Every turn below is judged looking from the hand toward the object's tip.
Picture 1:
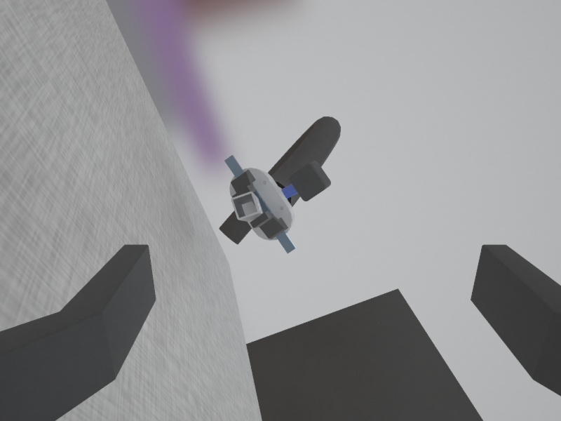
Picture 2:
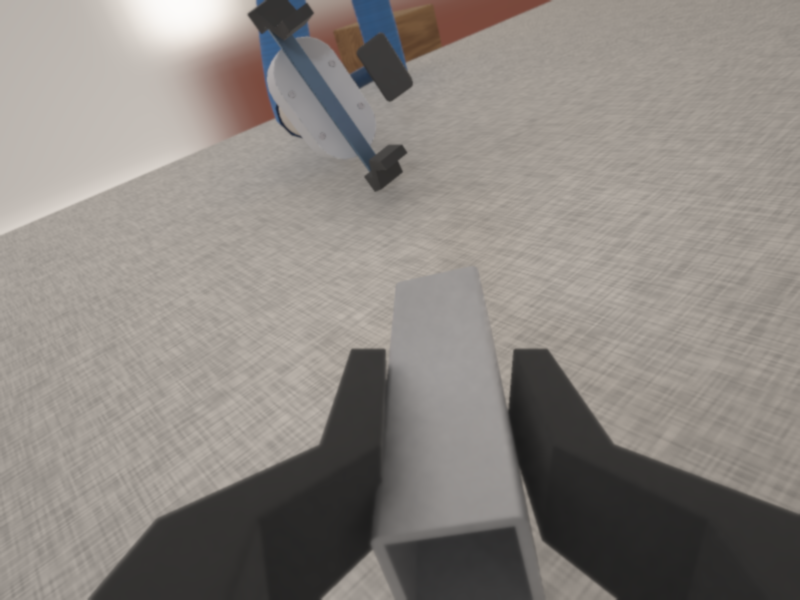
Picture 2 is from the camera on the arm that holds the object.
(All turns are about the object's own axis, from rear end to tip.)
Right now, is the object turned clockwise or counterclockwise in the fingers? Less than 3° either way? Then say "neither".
counterclockwise

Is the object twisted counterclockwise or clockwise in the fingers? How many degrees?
14.9° counterclockwise
